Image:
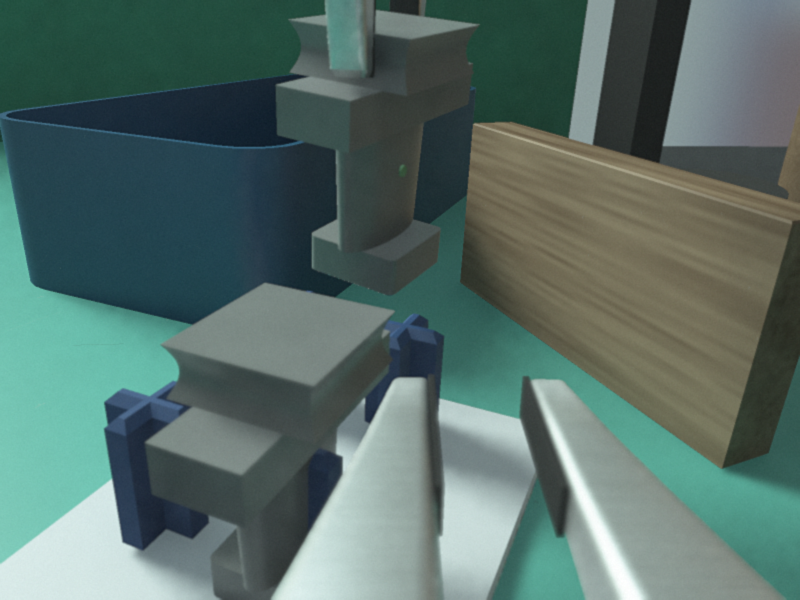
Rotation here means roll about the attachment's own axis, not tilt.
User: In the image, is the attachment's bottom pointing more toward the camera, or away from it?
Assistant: away
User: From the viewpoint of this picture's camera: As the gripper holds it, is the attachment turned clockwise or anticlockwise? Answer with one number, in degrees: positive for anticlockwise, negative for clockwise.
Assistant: -18
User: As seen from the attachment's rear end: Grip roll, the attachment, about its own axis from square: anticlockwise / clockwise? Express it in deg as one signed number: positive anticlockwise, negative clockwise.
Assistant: -18
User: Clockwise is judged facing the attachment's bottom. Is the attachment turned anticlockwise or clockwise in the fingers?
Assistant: anticlockwise
